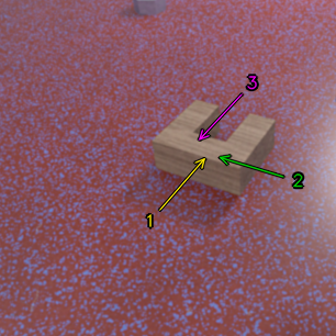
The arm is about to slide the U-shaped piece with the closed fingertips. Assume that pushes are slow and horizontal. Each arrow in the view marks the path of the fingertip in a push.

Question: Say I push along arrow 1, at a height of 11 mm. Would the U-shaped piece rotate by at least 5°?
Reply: No
